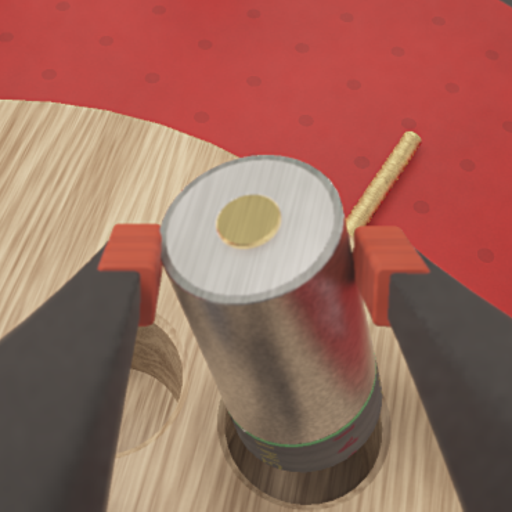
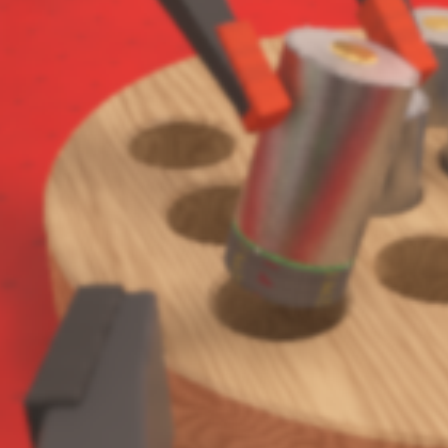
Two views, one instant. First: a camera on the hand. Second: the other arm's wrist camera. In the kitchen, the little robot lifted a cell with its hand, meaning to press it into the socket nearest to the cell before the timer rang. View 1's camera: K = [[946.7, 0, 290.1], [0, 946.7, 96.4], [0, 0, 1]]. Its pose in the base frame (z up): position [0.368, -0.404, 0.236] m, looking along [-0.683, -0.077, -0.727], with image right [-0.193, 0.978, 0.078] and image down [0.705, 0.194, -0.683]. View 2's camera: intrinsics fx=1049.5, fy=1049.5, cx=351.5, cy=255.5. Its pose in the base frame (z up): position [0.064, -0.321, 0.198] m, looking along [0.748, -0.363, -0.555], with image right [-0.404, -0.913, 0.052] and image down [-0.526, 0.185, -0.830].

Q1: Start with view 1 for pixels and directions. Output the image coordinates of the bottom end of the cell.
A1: (307, 399)
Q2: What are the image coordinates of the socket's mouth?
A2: (304, 420)
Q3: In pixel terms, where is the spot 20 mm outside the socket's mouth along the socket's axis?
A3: (313, 378)
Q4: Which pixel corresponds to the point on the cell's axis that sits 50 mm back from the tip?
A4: (261, 261)
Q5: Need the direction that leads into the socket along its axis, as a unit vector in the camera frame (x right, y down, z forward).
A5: [-0.08, 0.68, 0.73]
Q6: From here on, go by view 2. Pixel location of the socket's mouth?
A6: (281, 296)
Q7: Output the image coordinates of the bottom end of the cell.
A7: (284, 272)
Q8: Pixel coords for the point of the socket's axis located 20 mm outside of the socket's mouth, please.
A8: (282, 233)
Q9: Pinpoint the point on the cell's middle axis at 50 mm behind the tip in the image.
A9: (339, 97)
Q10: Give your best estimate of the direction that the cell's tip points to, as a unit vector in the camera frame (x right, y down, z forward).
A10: [-0.29, 0.84, 0.45]
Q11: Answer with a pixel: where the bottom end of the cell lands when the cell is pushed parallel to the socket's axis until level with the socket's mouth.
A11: (283, 298)
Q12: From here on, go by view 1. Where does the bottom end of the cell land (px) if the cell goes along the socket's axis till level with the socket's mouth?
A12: (303, 415)
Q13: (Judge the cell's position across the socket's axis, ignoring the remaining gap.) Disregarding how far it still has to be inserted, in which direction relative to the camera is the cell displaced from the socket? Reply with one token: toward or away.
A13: away
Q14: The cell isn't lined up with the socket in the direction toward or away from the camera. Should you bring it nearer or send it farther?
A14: Nearer
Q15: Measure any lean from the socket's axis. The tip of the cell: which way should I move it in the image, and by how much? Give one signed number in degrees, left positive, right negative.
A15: 15°
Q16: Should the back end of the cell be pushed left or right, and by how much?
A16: Right, 15°
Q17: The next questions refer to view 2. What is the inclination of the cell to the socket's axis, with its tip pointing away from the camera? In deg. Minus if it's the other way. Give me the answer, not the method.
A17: -5
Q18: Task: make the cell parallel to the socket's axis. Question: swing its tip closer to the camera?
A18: No
